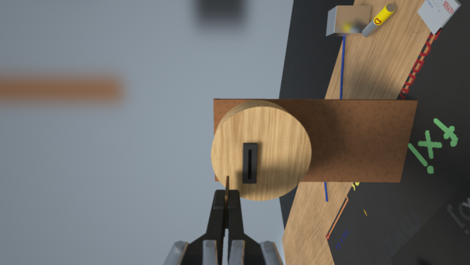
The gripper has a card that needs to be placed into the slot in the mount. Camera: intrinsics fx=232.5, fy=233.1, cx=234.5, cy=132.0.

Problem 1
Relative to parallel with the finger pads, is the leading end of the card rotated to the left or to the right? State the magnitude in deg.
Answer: 0°
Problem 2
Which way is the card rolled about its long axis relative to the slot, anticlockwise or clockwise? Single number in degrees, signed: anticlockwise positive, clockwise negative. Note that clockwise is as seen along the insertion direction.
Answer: 0
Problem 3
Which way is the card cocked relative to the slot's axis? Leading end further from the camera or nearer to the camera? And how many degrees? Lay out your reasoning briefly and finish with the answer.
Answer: Leading end at (227, 190)
30 mm back along its center line: (226, 210)
If it were straight, that would be at (226, 213)
The difference has a component of 2.3 px nearer to the camera
At about 1.32 px/mm, that's 2.3 / 1.32 = 1.7 mm
Its tail end leans asin(1.7 / 30) = 3° that way, so its leading end points further from the camera
Answer: Further, 3°
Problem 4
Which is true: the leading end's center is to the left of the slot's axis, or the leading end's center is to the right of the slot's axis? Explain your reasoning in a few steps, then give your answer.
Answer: Leading end at (227, 190), slot at (249, 164)
Gap along the axis ≈ 2.2 mm
Pushed straight in, it lands at (228, 188)
Its miss has a component of 22.7 px to the left
Scale that way ≈ 1.28 px/mm
Offset = 22.7 / 1.28 = 17.7 mm
Answer: Left
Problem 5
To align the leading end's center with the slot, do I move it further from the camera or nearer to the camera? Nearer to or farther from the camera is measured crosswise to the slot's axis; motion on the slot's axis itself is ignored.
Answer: Nearer
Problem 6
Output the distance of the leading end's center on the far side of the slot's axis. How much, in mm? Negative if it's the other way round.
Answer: +19.9
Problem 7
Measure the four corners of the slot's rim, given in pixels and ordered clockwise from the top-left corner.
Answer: (248, 149), (252, 149), (251, 179), (247, 179)
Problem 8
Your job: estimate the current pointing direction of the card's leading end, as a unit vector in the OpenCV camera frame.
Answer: [0.00, -0.22, 0.98]
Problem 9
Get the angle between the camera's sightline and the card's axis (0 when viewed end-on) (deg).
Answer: 26°
